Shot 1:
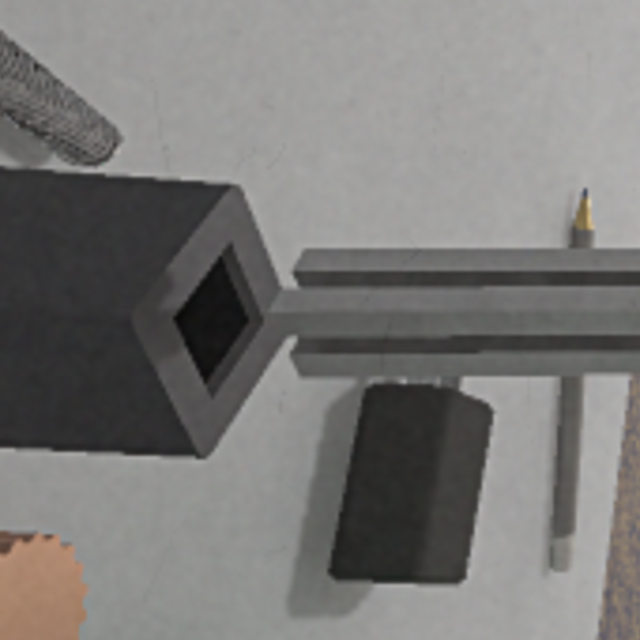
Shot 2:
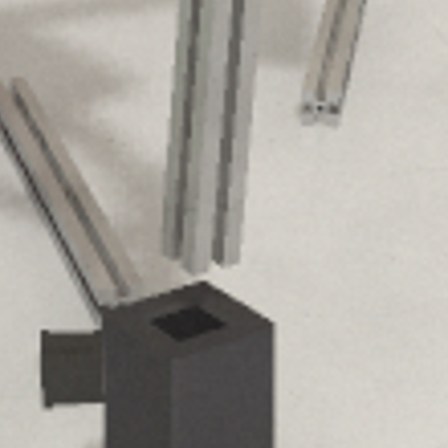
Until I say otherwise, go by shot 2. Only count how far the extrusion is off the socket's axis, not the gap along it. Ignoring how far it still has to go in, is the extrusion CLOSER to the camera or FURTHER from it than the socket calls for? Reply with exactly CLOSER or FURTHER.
FURTHER
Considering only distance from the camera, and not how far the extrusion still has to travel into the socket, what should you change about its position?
Move it closer to the camera
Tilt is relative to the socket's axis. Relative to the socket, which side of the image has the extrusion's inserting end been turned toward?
Left
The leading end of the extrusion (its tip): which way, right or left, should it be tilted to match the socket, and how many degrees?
Right, 4°
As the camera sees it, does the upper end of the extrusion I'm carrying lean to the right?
Yes
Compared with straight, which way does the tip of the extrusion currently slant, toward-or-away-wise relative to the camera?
Away from the camera
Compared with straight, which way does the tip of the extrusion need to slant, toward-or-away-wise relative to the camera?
Toward the camera
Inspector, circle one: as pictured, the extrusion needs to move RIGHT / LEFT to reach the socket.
Left
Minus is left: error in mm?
2 mm
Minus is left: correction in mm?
-2 mm
